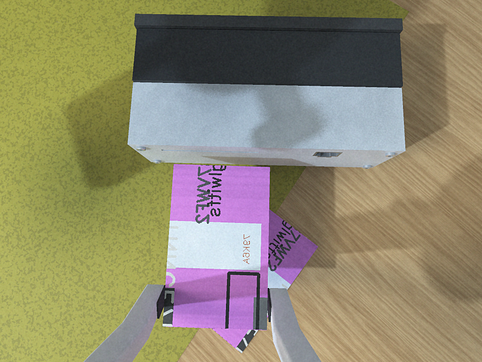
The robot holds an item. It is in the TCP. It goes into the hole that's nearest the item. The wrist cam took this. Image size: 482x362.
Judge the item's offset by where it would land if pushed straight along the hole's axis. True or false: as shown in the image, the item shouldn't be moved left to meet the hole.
False

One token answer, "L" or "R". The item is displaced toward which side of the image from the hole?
R
